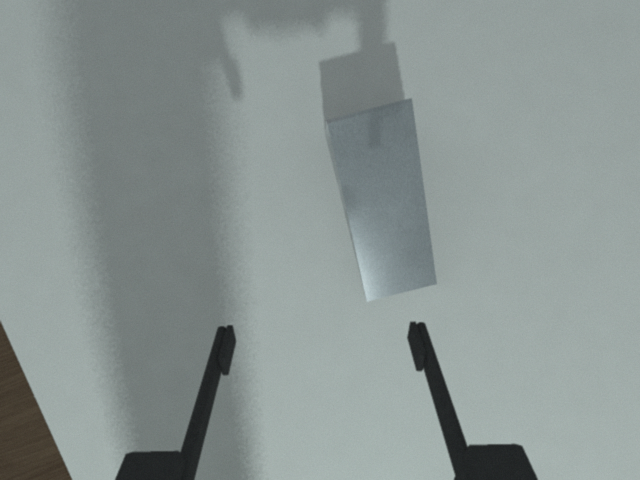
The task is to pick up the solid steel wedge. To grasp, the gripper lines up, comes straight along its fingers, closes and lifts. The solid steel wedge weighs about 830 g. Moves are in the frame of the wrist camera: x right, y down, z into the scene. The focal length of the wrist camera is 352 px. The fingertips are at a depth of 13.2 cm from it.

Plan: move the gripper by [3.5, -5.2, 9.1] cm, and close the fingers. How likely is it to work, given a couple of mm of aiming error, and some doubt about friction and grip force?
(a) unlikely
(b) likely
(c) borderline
c

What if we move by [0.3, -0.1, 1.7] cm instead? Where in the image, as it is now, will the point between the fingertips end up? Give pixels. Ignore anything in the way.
[329, 319]
